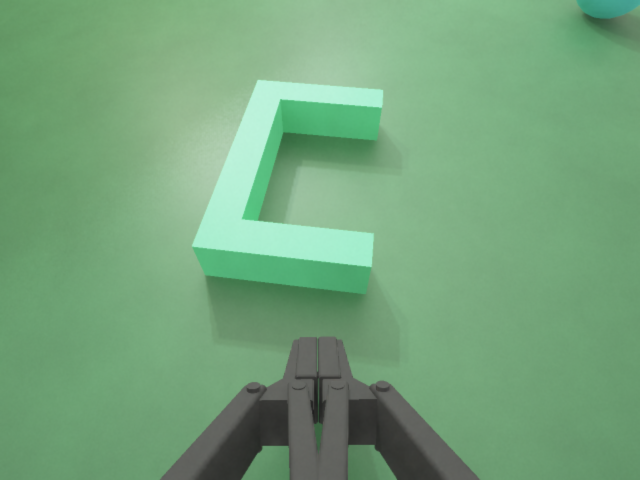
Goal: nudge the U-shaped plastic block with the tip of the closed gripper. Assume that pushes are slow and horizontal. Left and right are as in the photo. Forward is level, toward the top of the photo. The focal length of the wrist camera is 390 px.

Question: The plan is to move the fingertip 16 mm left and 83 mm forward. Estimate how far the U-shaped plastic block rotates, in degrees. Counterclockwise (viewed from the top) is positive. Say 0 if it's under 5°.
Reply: 0

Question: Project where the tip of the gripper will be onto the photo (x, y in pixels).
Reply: (290, 213)
